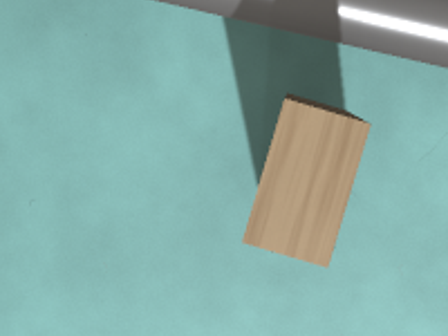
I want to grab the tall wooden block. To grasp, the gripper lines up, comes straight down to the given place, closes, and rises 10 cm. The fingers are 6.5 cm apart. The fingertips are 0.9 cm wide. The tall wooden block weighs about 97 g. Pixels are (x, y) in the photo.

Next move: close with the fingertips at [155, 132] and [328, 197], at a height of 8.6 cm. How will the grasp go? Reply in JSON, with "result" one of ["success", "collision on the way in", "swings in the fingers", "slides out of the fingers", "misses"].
{"result": "collision on the way in"}
